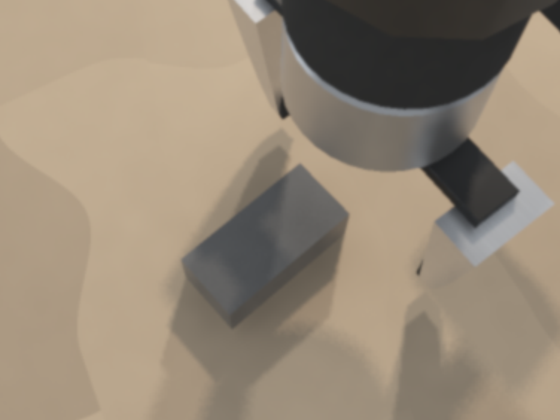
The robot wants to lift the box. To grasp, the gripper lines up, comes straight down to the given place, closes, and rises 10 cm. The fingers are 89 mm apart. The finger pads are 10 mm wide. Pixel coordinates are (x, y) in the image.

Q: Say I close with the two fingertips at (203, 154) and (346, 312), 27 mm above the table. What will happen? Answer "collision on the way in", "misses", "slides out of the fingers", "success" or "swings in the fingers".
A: misses
